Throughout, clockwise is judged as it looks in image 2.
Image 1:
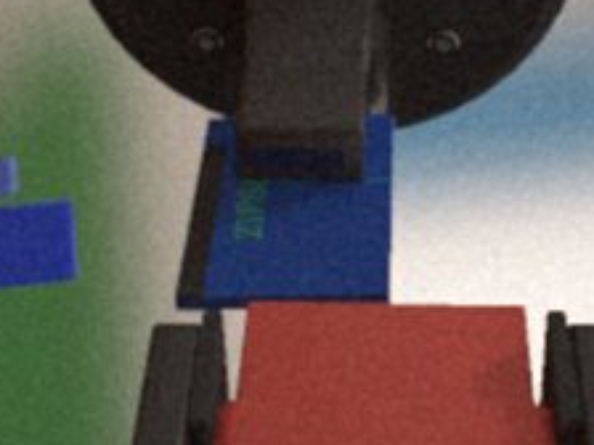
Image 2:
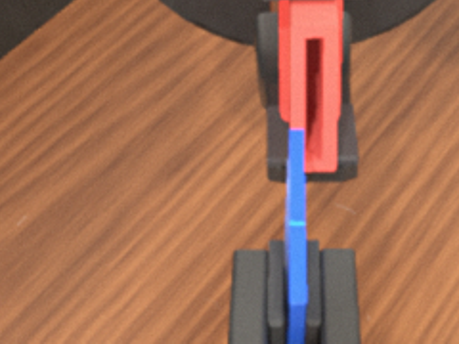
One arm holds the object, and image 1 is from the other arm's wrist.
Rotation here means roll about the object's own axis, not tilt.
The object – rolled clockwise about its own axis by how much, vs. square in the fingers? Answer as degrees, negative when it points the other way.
2.5
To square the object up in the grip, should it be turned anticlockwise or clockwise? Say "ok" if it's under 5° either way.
ok
